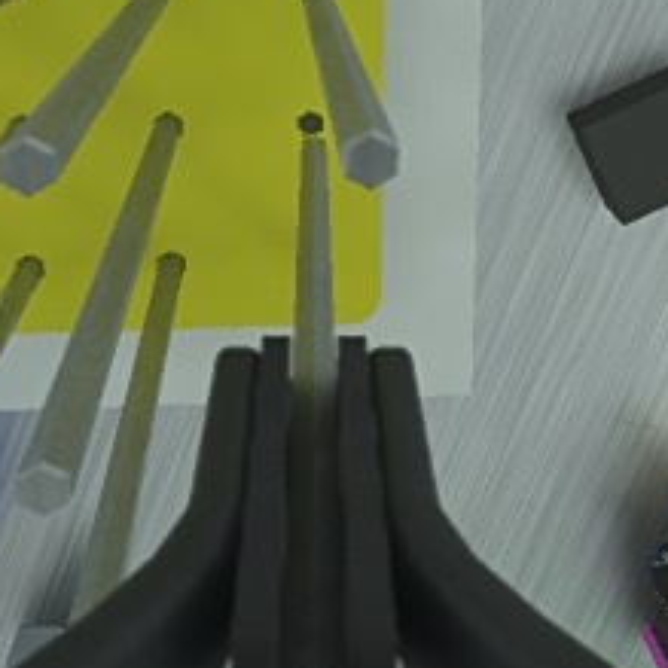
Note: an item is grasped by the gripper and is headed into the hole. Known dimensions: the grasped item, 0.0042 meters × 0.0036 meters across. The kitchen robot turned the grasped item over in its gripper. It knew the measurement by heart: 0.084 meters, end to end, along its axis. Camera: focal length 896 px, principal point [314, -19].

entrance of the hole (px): [310, 124]
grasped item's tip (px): [314, 147]
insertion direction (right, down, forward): [-0.05, -0.15, 0.99]
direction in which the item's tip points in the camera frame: [0.00, -0.17, 0.99]
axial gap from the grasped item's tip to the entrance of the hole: 10.5 mm
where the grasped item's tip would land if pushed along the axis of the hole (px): [310, 124]
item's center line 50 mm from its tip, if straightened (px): [344, 333]
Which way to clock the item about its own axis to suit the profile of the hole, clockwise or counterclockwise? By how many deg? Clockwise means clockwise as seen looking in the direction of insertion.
Can't tell exactly from this view: probably between 11 degrees clockwise and 17 degrees counterclockwise. A closer look or another angle would help.
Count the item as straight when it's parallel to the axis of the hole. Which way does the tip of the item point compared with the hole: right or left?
Right
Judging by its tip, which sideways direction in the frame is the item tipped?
Right
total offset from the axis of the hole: 0.0 mm
